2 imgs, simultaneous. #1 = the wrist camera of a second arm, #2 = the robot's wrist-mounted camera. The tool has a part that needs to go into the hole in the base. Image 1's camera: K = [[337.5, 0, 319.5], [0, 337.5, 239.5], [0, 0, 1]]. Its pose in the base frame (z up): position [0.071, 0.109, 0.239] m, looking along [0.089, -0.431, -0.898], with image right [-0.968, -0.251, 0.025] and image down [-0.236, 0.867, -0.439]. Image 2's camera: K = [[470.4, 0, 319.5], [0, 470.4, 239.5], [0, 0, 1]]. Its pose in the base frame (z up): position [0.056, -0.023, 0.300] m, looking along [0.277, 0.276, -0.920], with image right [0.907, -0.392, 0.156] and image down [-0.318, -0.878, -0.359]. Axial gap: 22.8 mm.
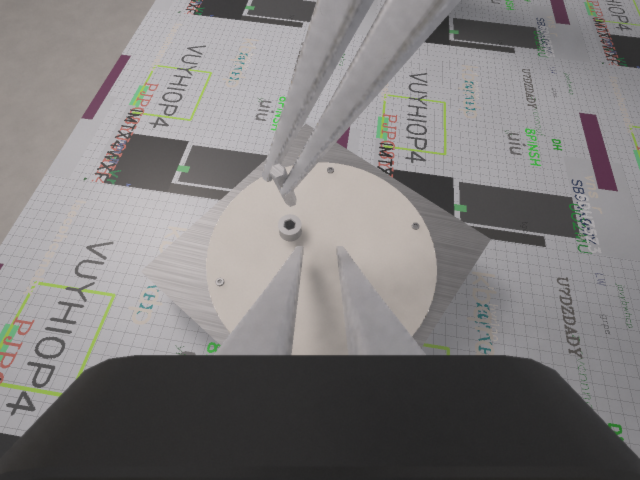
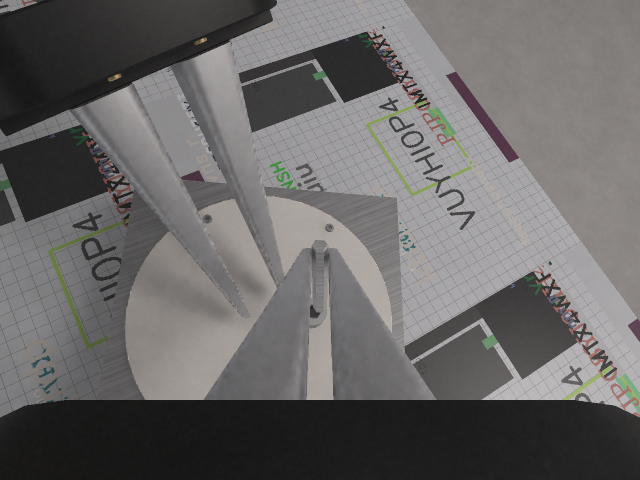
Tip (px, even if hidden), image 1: (291, 201)
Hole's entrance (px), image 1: (289, 224)
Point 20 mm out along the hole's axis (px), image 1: (287, 207)
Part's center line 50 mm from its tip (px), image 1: (277, 171)
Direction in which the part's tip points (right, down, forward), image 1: [0.03, 0.14, 0.99]
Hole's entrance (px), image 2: (313, 311)
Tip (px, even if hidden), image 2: (320, 307)
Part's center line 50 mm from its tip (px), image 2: (320, 246)
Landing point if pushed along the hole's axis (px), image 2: (313, 317)
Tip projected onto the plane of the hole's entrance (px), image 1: (293, 221)

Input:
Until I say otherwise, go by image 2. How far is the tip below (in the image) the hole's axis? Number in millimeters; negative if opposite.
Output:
3.1

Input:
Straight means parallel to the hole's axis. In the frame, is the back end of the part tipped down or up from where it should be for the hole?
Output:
up

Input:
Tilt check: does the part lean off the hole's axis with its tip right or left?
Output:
Right

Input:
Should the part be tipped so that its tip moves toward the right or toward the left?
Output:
Its tip should move toward the left.
